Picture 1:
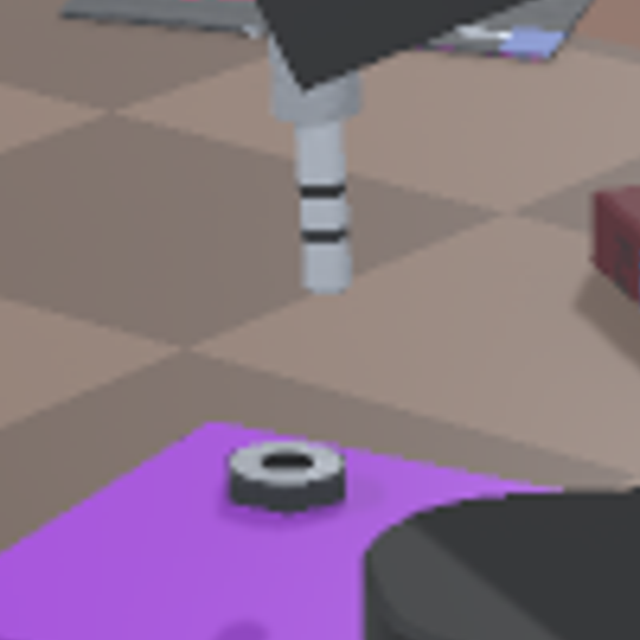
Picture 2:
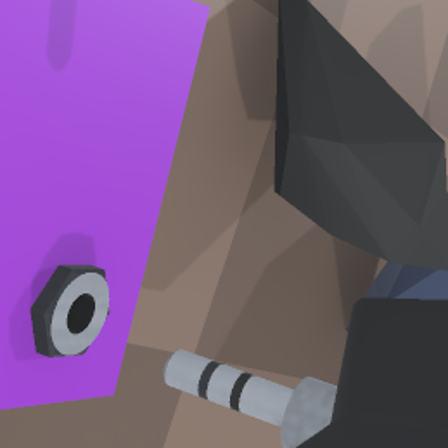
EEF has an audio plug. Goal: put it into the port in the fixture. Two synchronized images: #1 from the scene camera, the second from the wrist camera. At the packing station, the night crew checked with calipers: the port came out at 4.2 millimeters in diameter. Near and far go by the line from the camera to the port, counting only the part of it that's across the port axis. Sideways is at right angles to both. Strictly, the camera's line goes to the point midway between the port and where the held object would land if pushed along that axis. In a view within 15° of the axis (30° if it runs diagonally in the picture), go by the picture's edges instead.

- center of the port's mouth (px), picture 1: (286, 462)
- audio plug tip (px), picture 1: (329, 291)
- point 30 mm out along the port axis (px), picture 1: (294, 90)
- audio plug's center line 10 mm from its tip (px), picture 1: (321, 164)
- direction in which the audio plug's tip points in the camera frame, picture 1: [0.02, 0.98, 0.21]
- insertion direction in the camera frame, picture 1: [-0.07, 0.96, 0.28]
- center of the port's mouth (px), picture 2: (80, 313)
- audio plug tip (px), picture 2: (170, 365)
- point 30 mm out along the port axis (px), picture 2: (327, 397)
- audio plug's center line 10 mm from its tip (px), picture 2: (260, 398)
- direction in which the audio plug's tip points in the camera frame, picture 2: [-0.92, -0.21, 0.34]
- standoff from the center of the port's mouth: 14.0 mm
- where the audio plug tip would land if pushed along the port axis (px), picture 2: (60, 327)
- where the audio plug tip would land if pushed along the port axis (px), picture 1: (325, 462)
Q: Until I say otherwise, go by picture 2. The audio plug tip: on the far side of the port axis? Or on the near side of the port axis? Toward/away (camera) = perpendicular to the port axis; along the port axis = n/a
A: near side
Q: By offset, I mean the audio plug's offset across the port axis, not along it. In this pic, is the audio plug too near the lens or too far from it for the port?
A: Too near
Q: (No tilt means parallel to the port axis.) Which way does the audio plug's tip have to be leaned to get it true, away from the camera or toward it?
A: Away
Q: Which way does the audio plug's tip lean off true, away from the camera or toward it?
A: Toward
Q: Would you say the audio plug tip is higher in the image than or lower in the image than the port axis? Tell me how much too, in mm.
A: lower, 1.9 mm
